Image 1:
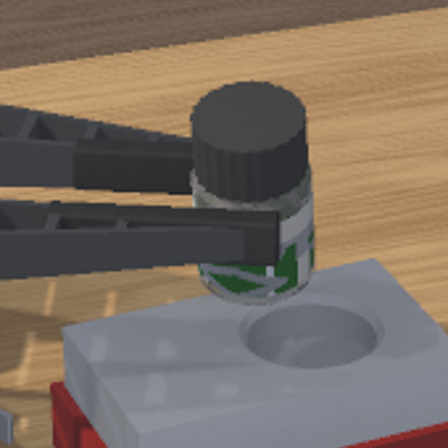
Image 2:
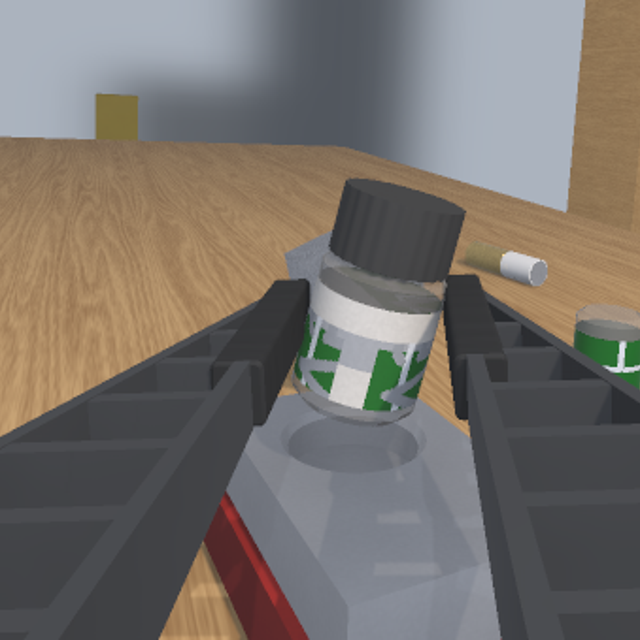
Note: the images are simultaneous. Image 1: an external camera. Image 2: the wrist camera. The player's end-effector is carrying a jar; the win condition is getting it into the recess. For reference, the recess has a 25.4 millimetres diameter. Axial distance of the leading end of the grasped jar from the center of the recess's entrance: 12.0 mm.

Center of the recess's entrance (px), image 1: (311, 330)
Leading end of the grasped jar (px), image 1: (257, 273)
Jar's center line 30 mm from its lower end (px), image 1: (250, 153)
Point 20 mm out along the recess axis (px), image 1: (311, 240)
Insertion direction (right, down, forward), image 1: [0.02, 0.89, 0.46]
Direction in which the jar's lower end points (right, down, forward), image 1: [0.05, 0.78, 0.63]
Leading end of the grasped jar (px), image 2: (351, 400)
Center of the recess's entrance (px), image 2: (354, 436)
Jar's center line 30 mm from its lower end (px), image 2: (393, 243)
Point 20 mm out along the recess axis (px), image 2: (359, 338)
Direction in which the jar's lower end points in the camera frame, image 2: [-0.26, 0.96, 0.13]
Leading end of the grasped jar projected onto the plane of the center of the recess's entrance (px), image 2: (347, 462)
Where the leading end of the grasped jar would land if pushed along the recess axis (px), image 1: (257, 327)
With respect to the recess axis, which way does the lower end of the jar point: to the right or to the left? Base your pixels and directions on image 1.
Right
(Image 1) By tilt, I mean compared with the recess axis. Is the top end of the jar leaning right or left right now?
Left
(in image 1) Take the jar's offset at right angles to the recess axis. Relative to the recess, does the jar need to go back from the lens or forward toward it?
Forward toward the lens, 1.4 mm.
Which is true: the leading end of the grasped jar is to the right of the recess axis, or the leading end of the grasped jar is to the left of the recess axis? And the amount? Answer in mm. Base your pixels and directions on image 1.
Left, 10.5 mm
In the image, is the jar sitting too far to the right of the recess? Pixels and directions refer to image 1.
No
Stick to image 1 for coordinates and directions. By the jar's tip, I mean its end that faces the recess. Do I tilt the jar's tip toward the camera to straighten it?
Yes.
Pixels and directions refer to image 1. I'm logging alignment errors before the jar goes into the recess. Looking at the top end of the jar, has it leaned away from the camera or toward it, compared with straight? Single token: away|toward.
toward
